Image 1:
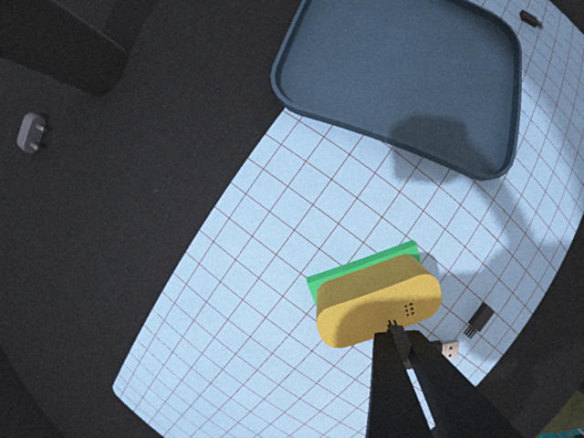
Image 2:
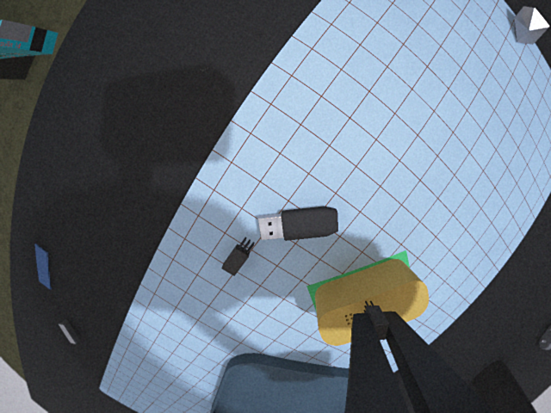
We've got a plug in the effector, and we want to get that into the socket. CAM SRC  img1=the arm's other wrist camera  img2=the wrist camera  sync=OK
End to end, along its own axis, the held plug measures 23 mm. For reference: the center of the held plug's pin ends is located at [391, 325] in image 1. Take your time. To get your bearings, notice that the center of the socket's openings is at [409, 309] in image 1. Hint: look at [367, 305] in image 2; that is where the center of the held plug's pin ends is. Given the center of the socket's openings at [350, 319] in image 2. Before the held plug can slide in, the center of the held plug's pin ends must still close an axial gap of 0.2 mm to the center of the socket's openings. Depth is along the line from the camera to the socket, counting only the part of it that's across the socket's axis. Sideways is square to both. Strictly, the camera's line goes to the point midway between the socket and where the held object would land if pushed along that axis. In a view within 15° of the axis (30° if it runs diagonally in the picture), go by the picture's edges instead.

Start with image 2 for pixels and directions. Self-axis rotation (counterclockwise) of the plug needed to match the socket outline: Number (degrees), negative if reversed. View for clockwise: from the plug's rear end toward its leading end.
20
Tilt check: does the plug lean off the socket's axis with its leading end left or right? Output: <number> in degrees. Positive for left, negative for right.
1
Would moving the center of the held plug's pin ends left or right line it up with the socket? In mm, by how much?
left, 10.4 mm
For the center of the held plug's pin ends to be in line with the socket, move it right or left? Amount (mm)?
left, 10.4 mm
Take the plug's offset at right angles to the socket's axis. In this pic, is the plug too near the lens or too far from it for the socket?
Too near
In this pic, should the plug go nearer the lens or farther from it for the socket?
Farther
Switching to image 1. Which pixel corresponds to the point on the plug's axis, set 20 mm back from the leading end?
[400, 350]
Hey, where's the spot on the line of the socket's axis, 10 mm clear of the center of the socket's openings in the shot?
[416, 320]
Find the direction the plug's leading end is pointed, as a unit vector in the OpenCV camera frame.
[0.13, -0.19, 0.97]
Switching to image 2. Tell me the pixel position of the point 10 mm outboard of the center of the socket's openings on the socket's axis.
[353, 330]
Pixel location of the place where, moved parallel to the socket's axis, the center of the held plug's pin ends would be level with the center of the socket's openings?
[367, 305]
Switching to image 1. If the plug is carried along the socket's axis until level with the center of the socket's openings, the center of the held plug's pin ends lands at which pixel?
[390, 325]
